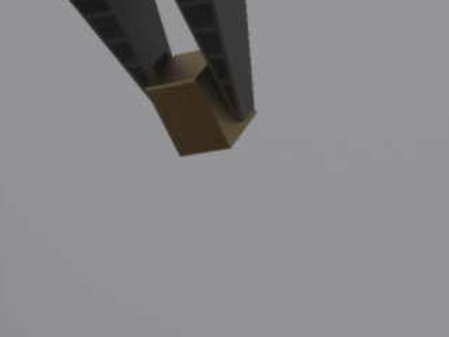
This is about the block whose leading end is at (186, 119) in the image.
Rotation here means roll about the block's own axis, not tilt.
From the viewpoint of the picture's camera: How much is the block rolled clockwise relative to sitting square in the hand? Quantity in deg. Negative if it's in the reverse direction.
-5.3
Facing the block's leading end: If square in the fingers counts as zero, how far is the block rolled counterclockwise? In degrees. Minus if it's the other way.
5.3
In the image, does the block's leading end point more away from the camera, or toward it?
Toward
